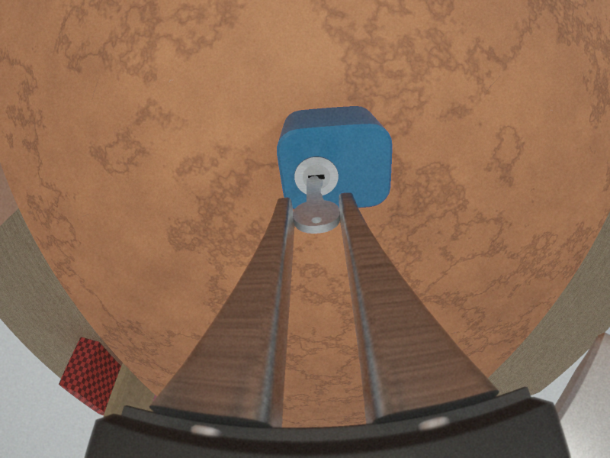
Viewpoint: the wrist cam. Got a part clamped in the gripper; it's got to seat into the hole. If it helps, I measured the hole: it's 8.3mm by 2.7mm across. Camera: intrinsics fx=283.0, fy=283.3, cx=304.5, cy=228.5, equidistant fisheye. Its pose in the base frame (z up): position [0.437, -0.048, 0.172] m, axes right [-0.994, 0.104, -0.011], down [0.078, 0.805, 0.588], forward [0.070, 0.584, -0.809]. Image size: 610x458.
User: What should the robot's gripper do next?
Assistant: Shift the part 1 mm to the right. Then guide it straight in.
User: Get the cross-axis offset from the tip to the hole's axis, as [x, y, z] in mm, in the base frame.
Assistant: [-0.8, -0.4, 0.0]
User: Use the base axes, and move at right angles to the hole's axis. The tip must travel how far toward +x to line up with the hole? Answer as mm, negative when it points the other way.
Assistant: -1
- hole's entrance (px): (316, 177)
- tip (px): (314, 178)
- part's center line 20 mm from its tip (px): (315, 197)
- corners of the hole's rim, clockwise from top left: (307, 175), (324, 174), (324, 179), (308, 180)
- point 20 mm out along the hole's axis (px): (317, 196)
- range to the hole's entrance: 14.3 cm
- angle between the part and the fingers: 0°
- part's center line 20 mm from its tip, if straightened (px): (315, 197)
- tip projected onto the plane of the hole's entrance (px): (314, 178)
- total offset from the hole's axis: 1 mm
